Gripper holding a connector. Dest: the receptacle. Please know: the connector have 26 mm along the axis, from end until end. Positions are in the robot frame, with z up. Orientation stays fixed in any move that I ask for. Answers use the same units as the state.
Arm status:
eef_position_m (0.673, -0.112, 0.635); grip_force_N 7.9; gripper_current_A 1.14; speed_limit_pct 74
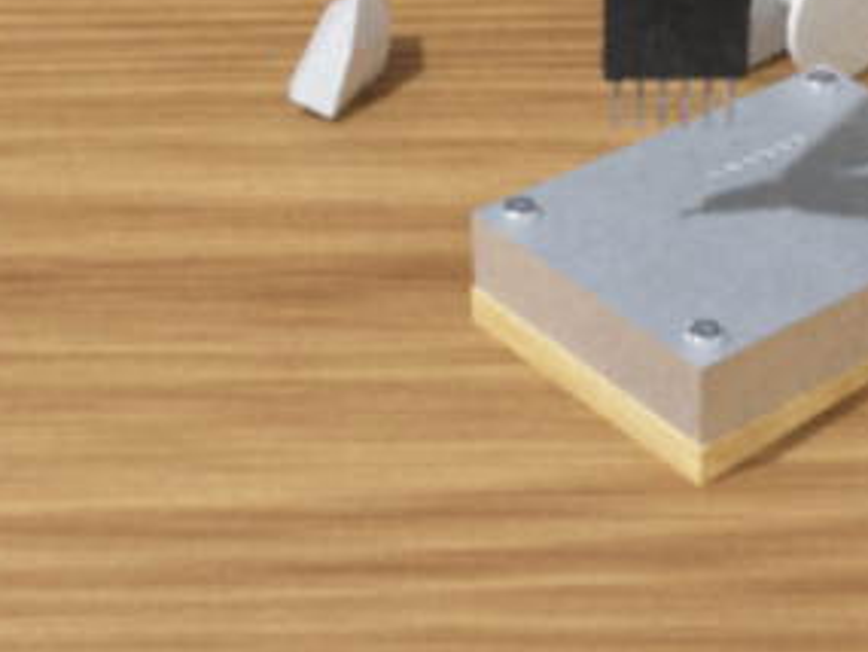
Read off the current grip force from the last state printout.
7.9 N

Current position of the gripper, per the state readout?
(0.673, -0.112, 0.635)
